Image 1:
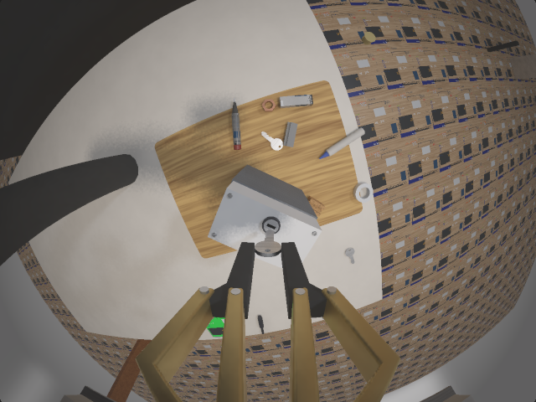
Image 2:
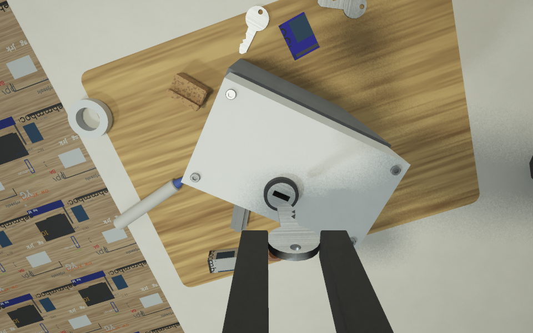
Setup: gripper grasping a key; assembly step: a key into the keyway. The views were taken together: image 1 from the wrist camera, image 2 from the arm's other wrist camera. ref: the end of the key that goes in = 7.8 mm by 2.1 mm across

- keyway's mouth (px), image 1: (271, 226)
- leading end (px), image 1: (269, 230)
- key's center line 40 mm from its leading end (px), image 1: (267, 254)
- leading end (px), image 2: (285, 205)
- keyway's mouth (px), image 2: (281, 195)
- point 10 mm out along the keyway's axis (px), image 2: (282, 204)
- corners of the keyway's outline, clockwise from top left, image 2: (274, 190), (290, 196), (287, 201), (272, 195)
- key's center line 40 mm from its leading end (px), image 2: (296, 255)
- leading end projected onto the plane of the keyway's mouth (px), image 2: (283, 196)
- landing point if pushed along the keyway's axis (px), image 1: (269, 226)
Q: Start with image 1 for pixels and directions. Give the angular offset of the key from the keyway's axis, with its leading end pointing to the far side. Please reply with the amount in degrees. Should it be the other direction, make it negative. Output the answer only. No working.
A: 0
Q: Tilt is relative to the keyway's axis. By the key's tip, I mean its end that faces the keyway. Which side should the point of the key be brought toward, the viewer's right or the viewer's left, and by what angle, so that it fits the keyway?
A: The viewer's left, 2°
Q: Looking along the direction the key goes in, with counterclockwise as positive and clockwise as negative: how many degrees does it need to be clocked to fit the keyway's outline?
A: -25°
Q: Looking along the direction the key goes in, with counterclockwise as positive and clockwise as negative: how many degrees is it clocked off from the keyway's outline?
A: 25°
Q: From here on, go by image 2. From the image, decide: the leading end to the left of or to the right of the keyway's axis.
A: right
